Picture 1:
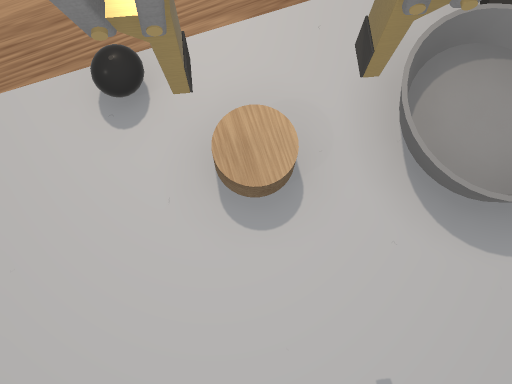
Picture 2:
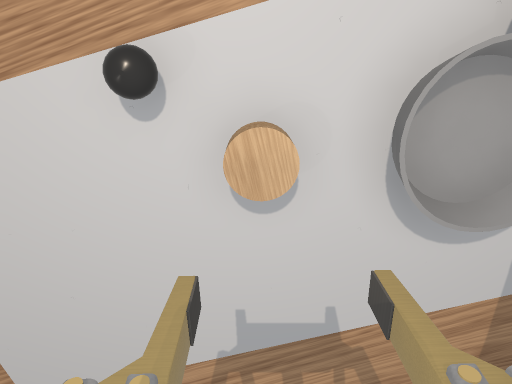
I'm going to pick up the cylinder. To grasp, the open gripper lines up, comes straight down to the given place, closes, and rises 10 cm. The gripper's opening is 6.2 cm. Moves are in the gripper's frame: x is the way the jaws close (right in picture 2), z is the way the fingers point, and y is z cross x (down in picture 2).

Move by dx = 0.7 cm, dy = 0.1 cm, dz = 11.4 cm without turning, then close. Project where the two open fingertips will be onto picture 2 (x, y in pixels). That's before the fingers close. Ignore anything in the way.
(234, 189) and (323, 186)

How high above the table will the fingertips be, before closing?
2.9 cm

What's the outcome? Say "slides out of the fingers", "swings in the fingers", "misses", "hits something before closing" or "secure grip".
misses

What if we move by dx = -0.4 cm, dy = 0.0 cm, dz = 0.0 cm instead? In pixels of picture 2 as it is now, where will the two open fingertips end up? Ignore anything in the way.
(188, 292) and (357, 286)

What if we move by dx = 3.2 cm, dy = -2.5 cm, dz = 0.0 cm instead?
(289, 227) and (471, 222)

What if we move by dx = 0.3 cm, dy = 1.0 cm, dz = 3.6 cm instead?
(218, 262) and (347, 258)

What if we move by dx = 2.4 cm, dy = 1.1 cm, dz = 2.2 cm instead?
(264, 278) and (404, 274)
